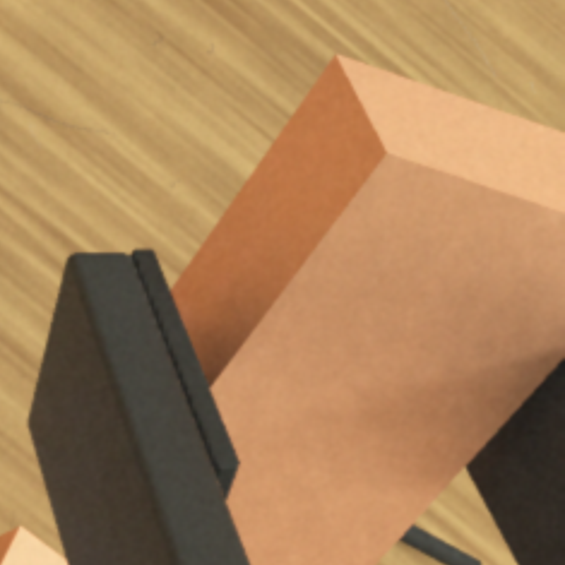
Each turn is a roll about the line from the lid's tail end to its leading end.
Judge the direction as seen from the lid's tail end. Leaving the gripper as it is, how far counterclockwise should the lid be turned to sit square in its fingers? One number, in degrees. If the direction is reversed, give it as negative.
17.9
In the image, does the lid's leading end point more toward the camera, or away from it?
Away
